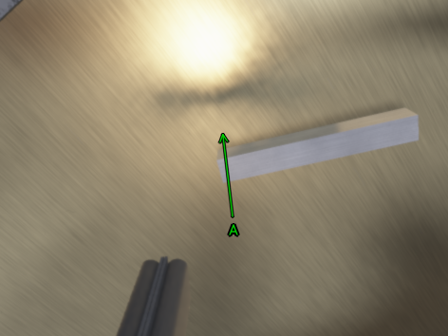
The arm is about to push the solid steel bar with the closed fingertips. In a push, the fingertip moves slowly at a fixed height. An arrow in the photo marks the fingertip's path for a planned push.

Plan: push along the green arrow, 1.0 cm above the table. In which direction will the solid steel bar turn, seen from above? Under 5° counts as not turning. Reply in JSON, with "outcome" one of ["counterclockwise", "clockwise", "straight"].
{"outcome": "clockwise"}
